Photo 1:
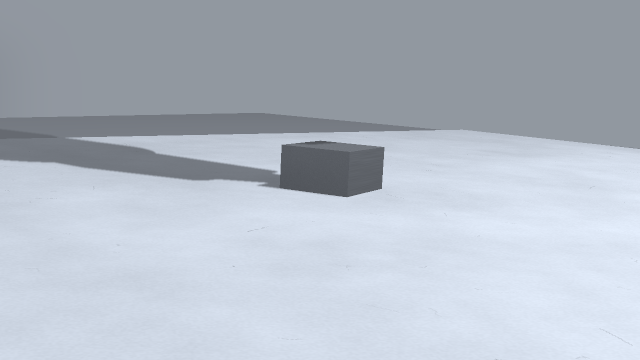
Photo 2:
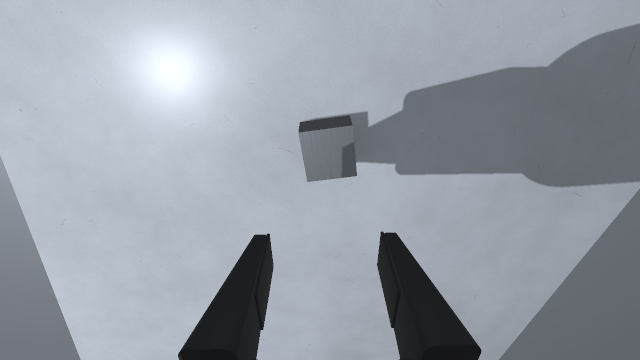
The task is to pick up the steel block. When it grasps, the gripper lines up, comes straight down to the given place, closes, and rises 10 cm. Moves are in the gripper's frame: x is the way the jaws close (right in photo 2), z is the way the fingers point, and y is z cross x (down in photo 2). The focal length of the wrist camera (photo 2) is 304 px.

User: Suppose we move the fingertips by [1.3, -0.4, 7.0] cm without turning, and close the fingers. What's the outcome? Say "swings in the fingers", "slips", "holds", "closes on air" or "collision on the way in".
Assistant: collision on the way in

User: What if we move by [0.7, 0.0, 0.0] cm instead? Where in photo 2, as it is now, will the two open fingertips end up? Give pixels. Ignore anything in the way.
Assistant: [288, 248] and [395, 247]

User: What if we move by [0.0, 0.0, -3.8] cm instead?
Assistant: [255, 340] and [401, 337]

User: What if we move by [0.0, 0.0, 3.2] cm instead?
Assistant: [280, 204] and [367, 203]

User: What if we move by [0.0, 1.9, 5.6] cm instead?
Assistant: [286, 208] and [359, 207]

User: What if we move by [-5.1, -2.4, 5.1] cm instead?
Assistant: [180, 145] and [265, 144]

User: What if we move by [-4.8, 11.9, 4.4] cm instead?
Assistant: [228, 331] and [287, 330]

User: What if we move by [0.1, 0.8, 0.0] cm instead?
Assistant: [277, 265] and [380, 263]

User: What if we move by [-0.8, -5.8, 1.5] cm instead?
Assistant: [237, 95] and [361, 94]
